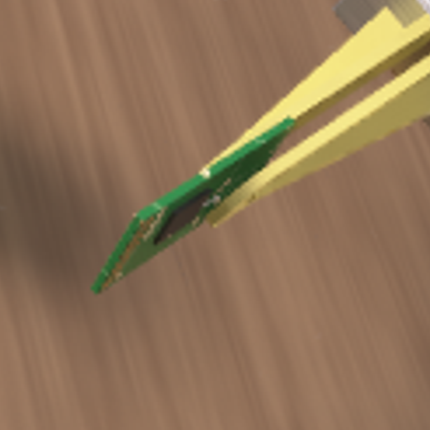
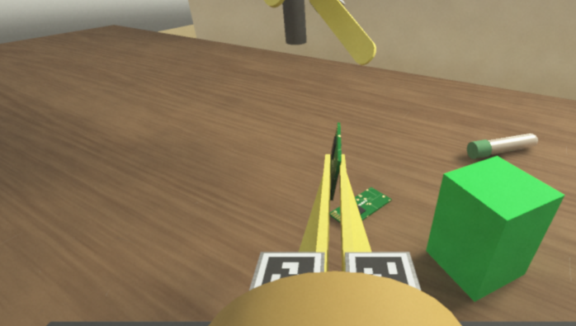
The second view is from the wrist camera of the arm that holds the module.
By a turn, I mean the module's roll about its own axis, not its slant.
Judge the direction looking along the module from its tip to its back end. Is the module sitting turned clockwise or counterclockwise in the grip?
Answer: counterclockwise
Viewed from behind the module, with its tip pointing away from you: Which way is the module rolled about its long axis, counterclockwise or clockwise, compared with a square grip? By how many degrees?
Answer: clockwise, 10°
